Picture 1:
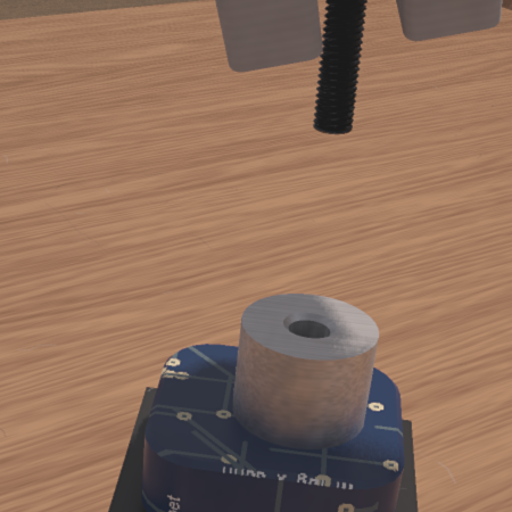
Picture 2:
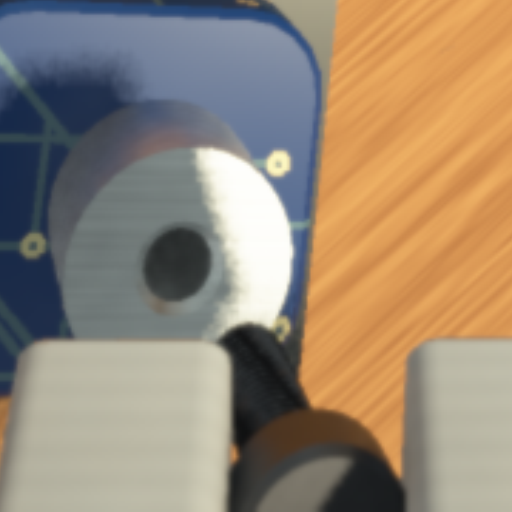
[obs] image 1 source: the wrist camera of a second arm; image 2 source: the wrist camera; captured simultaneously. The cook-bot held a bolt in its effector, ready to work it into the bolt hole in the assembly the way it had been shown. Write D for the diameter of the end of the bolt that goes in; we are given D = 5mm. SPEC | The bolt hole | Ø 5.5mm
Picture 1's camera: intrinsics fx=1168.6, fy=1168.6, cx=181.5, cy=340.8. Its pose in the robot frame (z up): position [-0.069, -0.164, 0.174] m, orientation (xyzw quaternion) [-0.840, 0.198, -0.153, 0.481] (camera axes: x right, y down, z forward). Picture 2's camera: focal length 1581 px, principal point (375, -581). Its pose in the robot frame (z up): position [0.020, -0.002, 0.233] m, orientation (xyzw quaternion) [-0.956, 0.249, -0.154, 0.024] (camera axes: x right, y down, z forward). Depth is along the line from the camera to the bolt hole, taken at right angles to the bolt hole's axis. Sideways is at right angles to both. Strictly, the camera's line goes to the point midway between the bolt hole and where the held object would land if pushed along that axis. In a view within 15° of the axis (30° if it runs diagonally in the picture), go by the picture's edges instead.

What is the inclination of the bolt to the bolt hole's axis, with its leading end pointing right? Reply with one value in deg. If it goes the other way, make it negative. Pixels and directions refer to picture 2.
1

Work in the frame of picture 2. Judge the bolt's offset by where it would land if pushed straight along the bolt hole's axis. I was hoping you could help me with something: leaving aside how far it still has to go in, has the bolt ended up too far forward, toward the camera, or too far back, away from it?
forward

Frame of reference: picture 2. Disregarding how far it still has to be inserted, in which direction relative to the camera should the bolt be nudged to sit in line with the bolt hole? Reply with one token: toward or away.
away
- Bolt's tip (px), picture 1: (332, 128)
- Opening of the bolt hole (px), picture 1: (310, 325)
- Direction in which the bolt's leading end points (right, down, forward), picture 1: [-0.05, 0.88, 0.47]
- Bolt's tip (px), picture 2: (245, 361)
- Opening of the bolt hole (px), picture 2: (179, 268)
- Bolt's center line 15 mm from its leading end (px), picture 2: (295, 479)
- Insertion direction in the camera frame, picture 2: [-0.28, 0.12, 0.95]
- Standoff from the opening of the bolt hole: 25.5 mm
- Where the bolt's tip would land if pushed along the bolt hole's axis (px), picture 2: (179, 217)
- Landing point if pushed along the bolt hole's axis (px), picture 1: (307, 311)
